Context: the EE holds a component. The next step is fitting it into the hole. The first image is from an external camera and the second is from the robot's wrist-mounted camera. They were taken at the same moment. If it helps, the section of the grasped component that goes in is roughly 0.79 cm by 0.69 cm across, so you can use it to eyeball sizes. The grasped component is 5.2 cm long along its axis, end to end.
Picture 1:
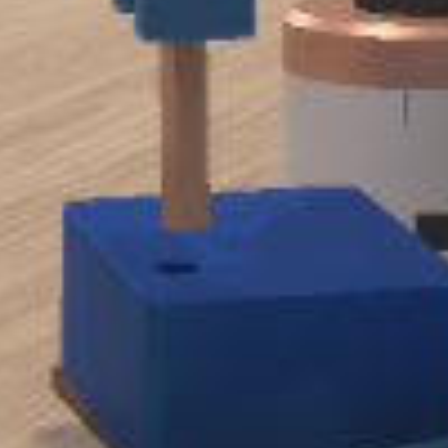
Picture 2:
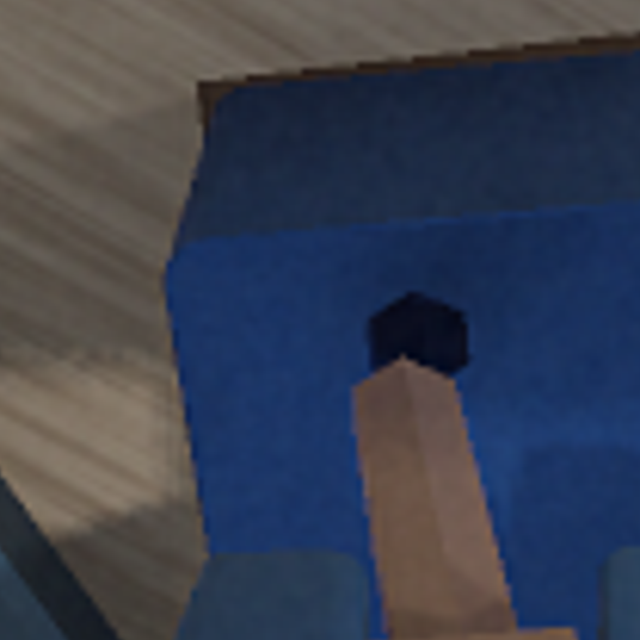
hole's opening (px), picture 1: (176, 268)
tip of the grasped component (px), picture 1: (186, 226)
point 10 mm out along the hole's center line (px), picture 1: (177, 209)
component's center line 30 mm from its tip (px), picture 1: (182, 42)
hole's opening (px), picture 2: (417, 342)
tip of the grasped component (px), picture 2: (404, 409)
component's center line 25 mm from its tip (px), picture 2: (445, 608)
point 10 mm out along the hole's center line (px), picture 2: (415, 410)
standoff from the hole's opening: 7.3 mm
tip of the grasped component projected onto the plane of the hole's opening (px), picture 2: (406, 360)
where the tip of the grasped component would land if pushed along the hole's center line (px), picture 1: (185, 269)
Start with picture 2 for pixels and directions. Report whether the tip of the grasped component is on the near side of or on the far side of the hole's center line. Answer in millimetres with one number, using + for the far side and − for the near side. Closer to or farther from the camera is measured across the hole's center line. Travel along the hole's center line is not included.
1.5
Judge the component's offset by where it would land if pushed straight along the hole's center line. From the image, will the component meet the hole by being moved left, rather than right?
No
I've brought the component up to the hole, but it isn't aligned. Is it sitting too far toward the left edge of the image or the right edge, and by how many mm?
The left edge, 0.7 mm
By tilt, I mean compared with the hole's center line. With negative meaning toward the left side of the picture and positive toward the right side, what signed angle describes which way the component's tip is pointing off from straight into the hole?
-6.7°
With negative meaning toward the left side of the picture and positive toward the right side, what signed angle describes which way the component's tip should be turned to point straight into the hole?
+6.7°
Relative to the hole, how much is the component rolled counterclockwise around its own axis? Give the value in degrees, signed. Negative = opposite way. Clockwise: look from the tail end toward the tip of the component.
-4.2
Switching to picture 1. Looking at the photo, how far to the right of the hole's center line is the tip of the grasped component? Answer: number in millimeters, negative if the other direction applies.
1.5
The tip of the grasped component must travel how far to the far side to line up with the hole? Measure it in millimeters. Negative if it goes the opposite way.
0.5
